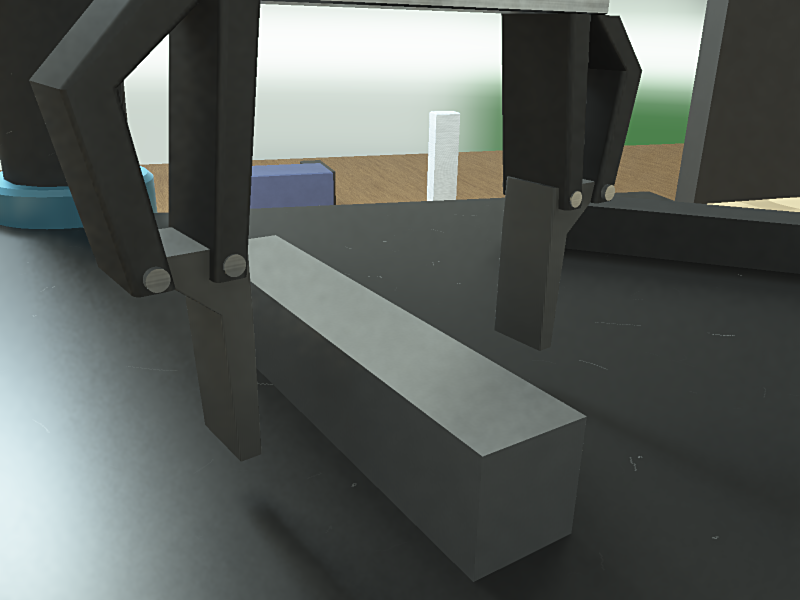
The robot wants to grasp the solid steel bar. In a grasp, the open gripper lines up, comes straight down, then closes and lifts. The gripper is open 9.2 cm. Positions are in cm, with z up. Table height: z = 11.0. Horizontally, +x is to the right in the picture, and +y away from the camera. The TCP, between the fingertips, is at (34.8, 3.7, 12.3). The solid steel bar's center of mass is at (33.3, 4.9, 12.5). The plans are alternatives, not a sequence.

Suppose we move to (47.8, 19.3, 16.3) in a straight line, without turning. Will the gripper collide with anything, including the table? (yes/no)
yes

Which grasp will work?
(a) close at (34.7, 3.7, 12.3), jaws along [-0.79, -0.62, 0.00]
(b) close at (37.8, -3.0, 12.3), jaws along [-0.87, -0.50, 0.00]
(a)

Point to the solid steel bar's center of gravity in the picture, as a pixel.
(344, 355)
